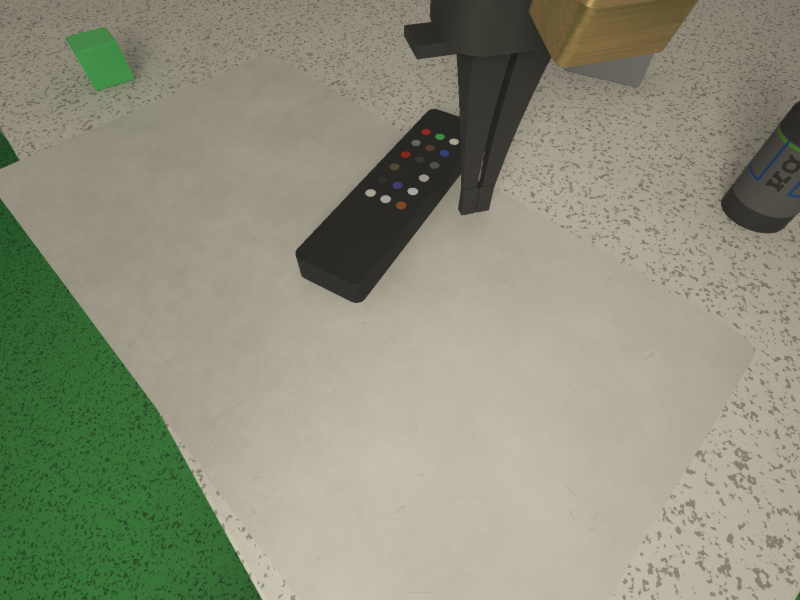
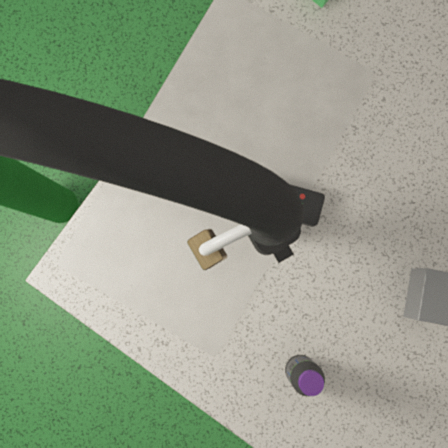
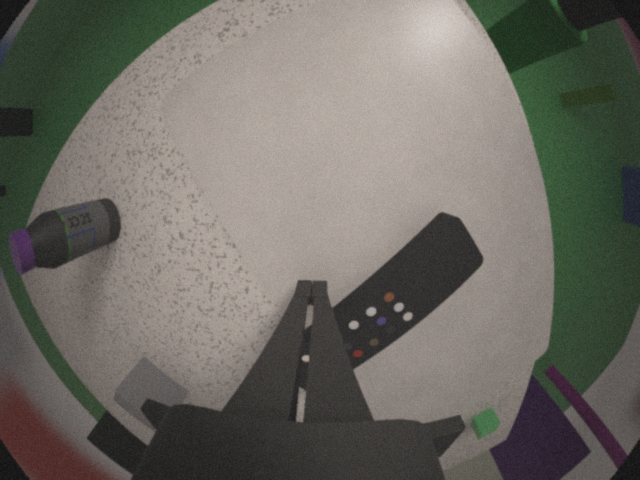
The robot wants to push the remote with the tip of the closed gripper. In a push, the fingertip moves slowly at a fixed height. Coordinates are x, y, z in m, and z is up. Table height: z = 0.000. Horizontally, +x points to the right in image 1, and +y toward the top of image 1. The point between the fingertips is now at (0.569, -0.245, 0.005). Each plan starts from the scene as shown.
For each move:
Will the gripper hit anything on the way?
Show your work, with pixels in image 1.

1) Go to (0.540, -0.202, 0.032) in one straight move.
Path of the gripper's tip: (473, 209) to (432, 139)
Height above the table: 0.005 m to 0.032 m
After 0.022 m, a finger hits the remote at (443, 177).
Answer: Yes

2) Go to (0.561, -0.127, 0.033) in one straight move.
Path of the gripper's tip: (473, 209) to (455, 81)
Height above the table: 0.005 m to 0.033 m
After 0.031 m, a finger hits the remote at (454, 164).
Answer: Yes

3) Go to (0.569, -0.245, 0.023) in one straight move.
Path of the gripper's tip: (473, 209) to (477, 190)
Height above the table: 0.005 m to 0.023 m
Nothing is in the way.
Answer: No
